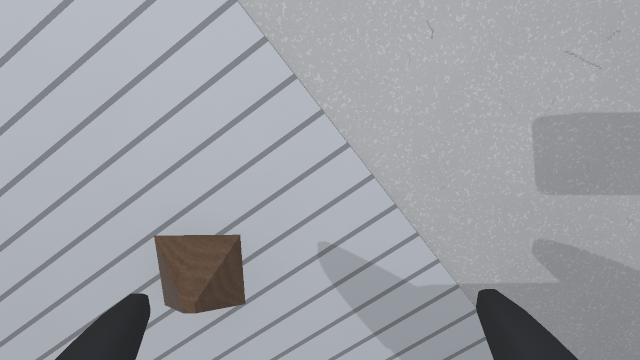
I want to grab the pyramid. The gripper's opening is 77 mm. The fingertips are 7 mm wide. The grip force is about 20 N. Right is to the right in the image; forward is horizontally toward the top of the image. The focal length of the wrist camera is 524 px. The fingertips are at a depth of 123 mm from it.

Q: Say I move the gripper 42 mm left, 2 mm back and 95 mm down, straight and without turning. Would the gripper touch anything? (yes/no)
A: yes

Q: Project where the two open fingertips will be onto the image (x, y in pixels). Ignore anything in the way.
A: [110, 158] and [303, 156]

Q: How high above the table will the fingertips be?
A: -13 mm
